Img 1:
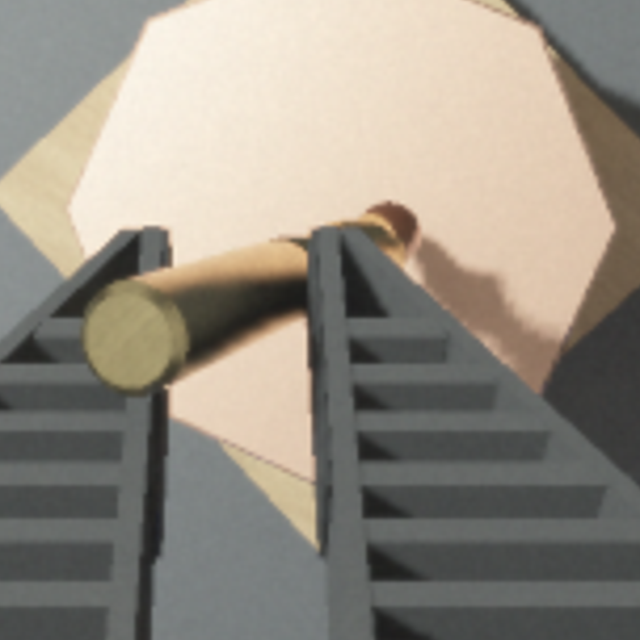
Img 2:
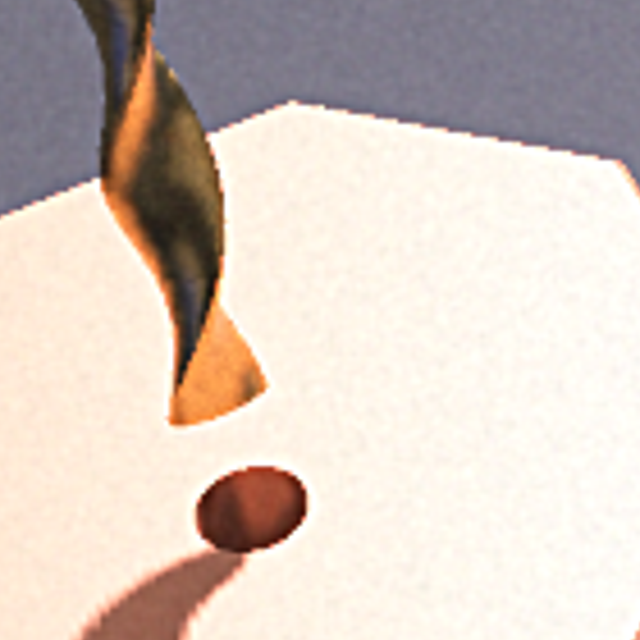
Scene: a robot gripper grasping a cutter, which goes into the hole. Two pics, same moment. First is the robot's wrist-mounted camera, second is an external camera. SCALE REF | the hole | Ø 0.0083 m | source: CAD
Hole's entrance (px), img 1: (388, 234)
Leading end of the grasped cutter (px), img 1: (383, 242)
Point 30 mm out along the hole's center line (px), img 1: (391, 260)
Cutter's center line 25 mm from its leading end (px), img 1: (322, 265)
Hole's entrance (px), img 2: (251, 509)
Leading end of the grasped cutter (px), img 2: (218, 403)
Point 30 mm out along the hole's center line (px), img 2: (148, 196)
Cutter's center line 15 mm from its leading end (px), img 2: (168, 210)
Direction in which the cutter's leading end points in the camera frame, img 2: [0.10, 0.74, 0.66]
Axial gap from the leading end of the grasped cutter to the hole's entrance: 10.0 mm
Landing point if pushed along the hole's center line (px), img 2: (251, 502)
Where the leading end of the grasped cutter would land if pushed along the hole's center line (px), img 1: (383, 234)
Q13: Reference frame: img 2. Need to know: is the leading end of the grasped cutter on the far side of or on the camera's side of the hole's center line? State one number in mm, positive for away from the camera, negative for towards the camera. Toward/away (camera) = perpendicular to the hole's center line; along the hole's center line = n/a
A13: 0.6
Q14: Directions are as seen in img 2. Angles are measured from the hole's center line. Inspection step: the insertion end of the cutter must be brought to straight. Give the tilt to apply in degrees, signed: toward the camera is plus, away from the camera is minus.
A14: -14°
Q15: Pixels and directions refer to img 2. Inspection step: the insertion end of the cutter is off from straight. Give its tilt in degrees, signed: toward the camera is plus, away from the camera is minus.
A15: 14°
